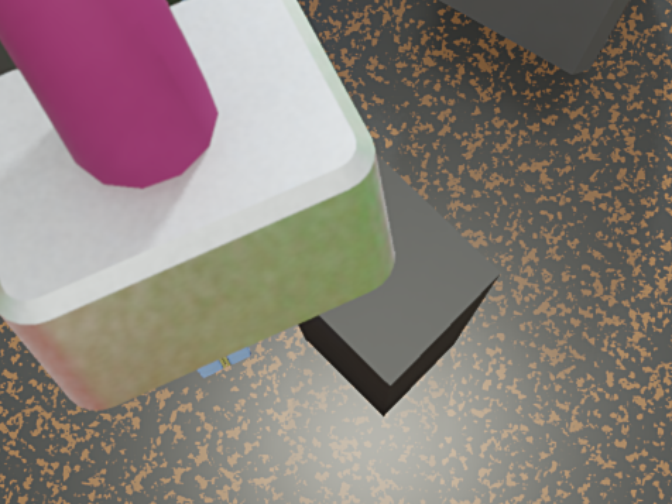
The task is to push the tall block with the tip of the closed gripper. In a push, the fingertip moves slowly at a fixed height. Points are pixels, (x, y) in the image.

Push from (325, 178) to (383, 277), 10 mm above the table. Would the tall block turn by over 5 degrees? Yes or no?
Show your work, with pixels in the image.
In the image, it goes mostly down.
The center of mass is at (381, 313). Projected to the push's height, it's at (379, 337).
The push's line passes right of the center of mass.
Pushing down, right of the center of mass, turns it clockwise.
Answer: Yes
